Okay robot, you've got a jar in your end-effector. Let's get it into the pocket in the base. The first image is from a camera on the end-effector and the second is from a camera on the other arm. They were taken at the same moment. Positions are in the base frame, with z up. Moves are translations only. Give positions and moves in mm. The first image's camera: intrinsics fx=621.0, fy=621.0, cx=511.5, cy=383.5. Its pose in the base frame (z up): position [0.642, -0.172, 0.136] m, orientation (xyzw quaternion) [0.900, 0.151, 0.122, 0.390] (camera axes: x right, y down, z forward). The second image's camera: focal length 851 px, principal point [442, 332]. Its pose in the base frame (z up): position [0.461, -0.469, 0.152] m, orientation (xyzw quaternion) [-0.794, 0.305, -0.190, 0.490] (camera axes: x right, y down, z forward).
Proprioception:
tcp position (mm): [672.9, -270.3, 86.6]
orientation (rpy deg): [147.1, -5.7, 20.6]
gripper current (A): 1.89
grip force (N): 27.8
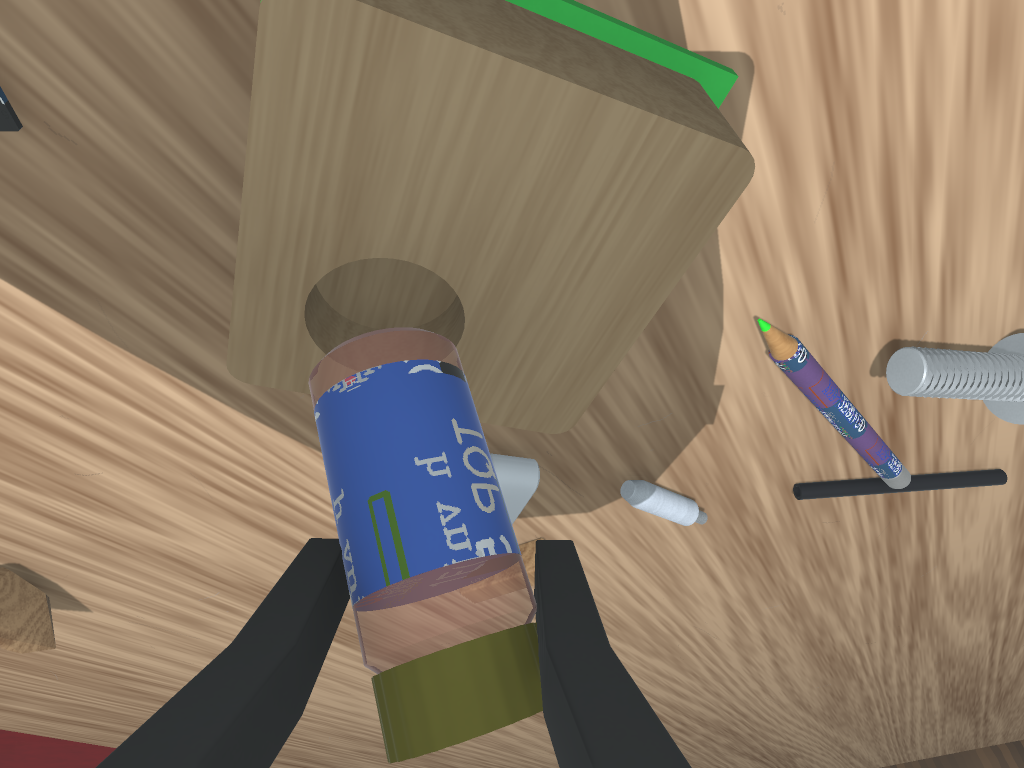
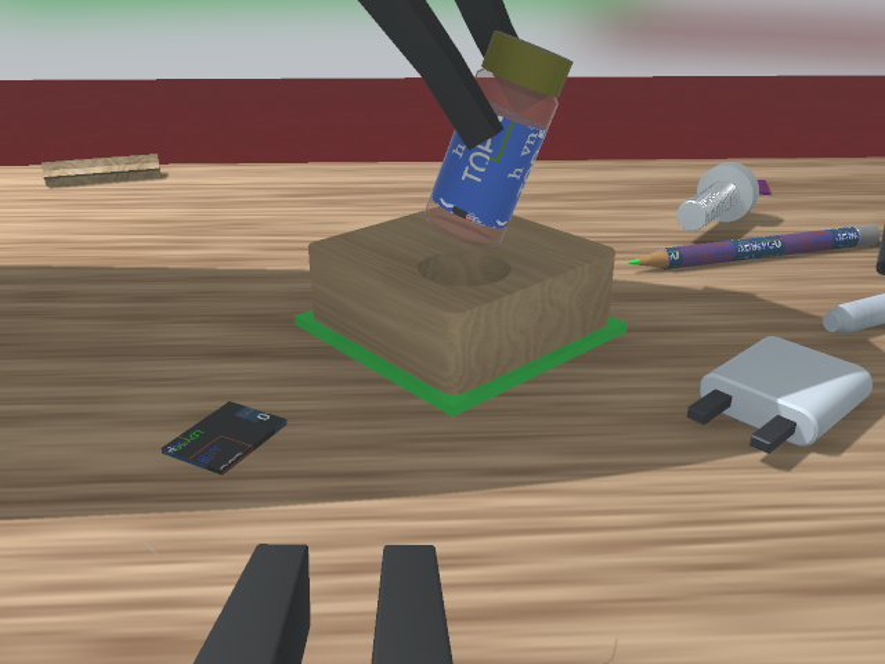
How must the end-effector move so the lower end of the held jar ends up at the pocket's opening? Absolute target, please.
[673.4, -271.9, 72.8]
